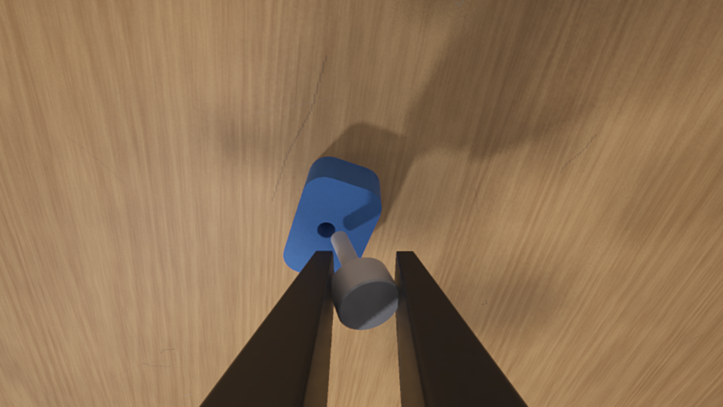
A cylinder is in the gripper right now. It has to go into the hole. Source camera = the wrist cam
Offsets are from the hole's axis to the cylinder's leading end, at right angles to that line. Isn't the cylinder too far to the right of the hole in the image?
Yes

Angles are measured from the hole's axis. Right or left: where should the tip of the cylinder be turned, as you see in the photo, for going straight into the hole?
right

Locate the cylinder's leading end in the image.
[339, 238]

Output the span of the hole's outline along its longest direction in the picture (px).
18 px

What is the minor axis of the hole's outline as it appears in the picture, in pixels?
15 px

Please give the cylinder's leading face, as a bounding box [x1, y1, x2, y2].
[330, 231, 347, 245]

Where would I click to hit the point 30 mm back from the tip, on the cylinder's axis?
[367, 300]

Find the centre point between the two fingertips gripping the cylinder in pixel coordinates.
[364, 270]

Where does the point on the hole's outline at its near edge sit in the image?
[327, 222]

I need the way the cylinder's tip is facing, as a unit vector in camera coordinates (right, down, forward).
[-0.31, -0.47, 0.83]

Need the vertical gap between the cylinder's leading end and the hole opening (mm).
4.4 mm

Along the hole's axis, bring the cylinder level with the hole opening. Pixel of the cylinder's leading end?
[340, 231]

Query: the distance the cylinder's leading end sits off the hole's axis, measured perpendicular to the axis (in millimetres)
4.6 mm
